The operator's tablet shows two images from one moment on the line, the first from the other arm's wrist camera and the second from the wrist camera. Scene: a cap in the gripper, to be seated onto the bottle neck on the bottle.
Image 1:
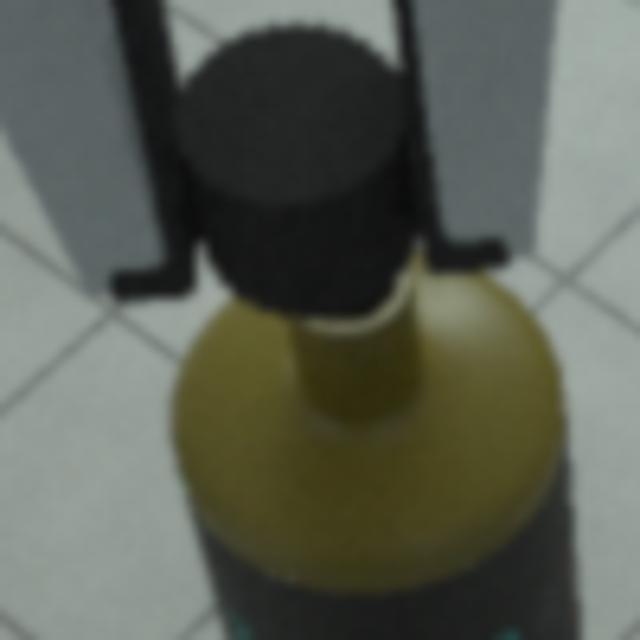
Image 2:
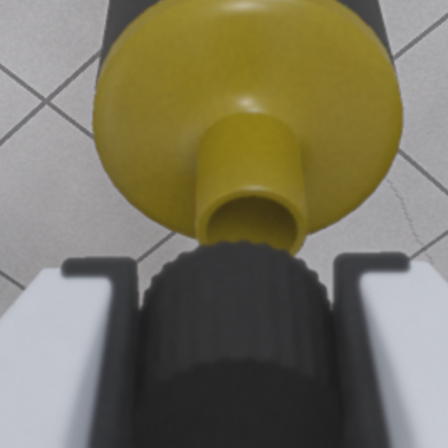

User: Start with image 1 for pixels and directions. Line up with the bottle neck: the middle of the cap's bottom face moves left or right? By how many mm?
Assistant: 1.9 mm right
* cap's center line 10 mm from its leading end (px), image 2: (237, 397)
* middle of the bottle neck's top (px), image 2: (251, 231)
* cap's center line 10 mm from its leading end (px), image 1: (296, 145)
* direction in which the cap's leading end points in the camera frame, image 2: [0.00, -0.49, 0.87]
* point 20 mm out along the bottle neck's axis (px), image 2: (258, 389)

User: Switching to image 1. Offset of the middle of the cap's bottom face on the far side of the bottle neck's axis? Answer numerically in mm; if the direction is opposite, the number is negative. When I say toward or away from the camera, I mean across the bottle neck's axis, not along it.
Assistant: -1.8
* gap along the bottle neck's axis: 9.1 mm
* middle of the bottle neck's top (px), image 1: (345, 279)
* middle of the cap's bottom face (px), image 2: (235, 313)
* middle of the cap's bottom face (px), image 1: (312, 229)
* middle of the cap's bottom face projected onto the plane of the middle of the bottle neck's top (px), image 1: (325, 300)
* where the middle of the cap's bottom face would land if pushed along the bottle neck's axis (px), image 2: (234, 247)

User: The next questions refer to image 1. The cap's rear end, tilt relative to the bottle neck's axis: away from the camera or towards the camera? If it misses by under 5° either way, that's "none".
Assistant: none

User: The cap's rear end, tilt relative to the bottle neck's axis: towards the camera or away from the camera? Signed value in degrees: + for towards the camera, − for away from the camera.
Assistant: 0
